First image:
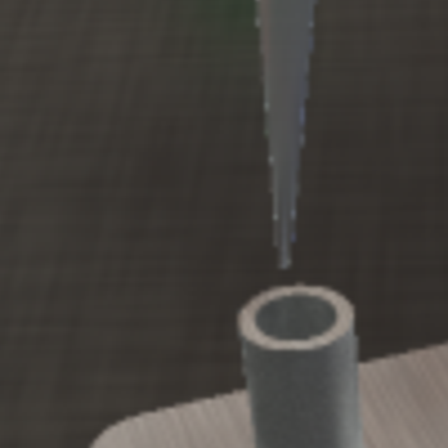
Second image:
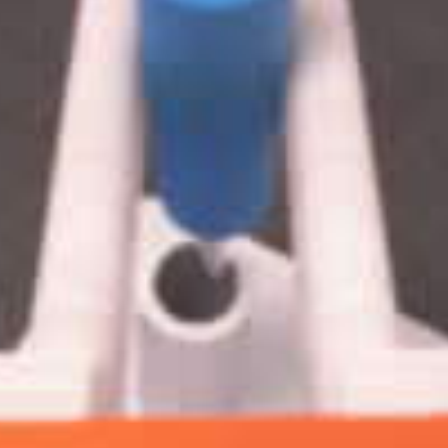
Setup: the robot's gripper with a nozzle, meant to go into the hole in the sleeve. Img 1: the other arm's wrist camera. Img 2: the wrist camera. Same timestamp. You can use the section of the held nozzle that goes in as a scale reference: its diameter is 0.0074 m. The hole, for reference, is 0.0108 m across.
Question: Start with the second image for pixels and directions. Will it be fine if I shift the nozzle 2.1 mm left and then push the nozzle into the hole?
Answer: No. Tilt the nozzle's top 5.9° to the far side, pivoting on its tip. Then make that move, and push it straight in.

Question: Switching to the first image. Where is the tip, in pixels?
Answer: (284,266)

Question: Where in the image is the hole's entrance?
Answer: (296,317)

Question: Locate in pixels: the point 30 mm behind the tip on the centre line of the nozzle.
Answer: (285,40)

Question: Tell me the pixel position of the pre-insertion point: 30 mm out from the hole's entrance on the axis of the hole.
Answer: (273,103)

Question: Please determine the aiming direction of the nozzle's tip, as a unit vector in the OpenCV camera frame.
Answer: [-0.09, 0.76, 0.65]

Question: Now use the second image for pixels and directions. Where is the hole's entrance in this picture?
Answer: (196,283)

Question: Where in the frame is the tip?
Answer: (215,271)

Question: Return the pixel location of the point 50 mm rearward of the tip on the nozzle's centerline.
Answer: (215,159)

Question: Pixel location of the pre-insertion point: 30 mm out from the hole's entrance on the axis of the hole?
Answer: (203,198)

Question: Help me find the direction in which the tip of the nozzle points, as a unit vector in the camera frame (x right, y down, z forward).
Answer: [-0.07, 0.30, 0.95]

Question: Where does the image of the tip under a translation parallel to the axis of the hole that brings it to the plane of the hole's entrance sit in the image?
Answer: (213,288)

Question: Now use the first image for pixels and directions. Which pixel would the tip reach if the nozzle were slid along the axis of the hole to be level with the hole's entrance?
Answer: (288,309)

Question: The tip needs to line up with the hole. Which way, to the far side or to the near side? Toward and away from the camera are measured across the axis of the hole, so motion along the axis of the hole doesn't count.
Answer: near side

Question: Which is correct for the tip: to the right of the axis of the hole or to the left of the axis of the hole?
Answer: left
